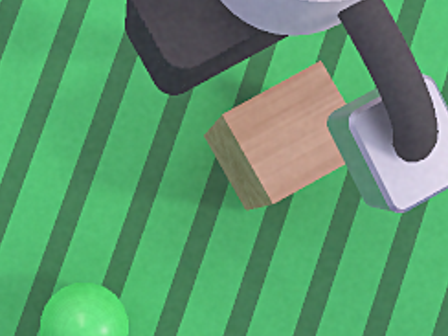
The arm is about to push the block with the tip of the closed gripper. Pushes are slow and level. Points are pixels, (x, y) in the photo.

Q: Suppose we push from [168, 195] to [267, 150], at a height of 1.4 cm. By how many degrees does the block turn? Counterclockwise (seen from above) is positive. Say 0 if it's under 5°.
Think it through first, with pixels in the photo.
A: In the photo, it goes mostly right.
The center of mass is at [280, 141]. Projected to the push's height, it's at [271, 147].
The push's line passes through the center of mass.
Pushing right, through the center of mass, slides it with almost no turn.
Answer: 0
